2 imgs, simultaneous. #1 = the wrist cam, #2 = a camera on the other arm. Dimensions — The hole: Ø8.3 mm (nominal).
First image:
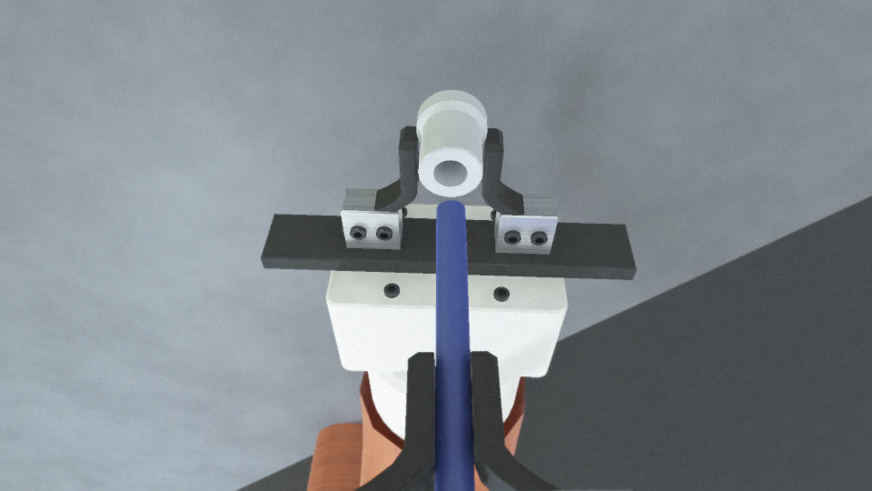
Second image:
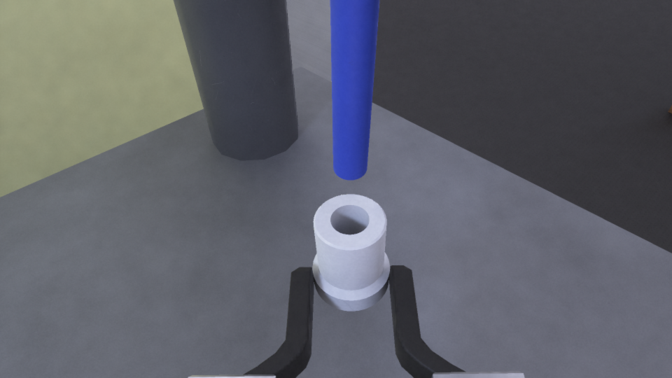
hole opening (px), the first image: [450, 173]
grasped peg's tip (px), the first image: [450, 209]
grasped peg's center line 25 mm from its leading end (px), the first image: [452, 307]
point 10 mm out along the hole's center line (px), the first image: [449, 202]
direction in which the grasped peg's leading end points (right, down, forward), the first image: [0.00, -0.81, 0.59]
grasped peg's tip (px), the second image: [350, 167]
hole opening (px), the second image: [349, 219]
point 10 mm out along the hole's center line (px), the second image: [349, 186]
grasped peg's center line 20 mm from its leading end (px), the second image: [352, 82]
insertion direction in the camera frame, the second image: [0.04, 0.70, 0.71]
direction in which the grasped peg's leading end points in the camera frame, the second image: [0.01, 0.62, 0.79]
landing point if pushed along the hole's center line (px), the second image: [351, 214]
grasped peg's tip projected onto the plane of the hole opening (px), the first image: [451, 169]
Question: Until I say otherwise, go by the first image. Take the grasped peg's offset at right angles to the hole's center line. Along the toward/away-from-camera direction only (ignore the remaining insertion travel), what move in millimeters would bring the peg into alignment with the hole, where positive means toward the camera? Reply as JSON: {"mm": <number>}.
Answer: {"mm": -1.3}
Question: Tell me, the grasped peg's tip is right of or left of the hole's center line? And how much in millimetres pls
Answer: 0.3 mm right
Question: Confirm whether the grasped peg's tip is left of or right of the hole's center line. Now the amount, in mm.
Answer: 0.3 mm right
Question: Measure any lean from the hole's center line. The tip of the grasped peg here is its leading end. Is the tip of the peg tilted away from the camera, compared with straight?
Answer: No
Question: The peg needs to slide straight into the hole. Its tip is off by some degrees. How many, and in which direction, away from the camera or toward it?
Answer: 7 degrees, toward the camera.
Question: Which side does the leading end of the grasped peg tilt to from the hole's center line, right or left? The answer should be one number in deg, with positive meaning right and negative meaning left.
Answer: -2
